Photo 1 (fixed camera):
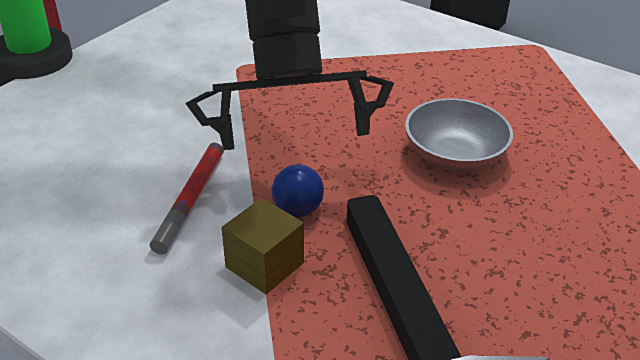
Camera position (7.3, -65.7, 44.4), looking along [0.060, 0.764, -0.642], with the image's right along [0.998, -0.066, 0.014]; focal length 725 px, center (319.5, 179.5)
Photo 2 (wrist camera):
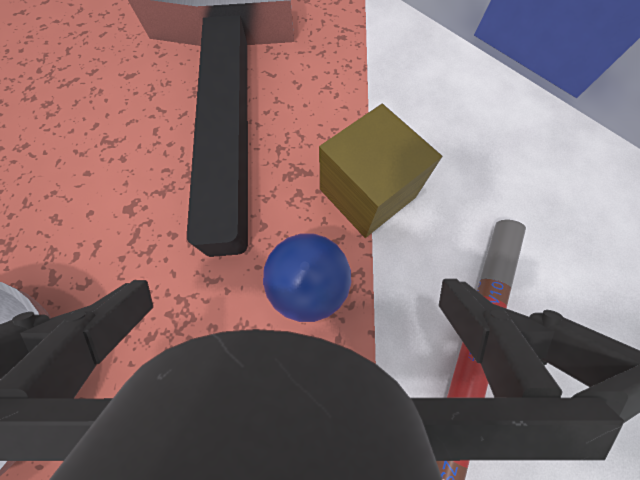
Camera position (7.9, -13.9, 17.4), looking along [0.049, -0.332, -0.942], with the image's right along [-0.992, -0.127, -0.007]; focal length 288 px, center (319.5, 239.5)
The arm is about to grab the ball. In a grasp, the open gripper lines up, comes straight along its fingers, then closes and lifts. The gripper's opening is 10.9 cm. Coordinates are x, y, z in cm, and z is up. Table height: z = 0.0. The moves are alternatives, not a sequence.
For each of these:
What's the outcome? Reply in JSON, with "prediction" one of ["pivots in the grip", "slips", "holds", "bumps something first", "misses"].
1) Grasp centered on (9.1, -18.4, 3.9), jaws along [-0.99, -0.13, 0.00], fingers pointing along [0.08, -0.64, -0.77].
{"prediction": "slips"}
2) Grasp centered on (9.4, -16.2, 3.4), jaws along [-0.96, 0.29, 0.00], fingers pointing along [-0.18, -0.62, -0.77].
{"prediction": "slips"}
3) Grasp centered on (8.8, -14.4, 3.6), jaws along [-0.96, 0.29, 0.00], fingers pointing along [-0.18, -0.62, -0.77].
{"prediction": "misses"}
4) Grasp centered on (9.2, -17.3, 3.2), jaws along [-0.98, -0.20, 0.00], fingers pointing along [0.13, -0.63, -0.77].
{"prediction": "holds"}
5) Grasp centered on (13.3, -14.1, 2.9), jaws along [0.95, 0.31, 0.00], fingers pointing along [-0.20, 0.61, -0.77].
{"prediction": "bumps something first"}
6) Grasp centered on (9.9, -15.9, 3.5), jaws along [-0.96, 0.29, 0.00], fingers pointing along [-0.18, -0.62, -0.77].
{"prediction": "slips"}
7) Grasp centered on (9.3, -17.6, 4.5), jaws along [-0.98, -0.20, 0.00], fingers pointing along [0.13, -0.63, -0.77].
{"prediction": "slips"}
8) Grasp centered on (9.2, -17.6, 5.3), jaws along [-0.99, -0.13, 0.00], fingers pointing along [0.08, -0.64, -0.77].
{"prediction": "misses"}
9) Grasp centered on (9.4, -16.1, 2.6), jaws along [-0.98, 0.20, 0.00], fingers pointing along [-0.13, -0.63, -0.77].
{"prediction": "holds"}
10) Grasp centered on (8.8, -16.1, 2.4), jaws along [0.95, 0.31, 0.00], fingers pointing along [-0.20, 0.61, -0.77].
{"prediction": "holds"}
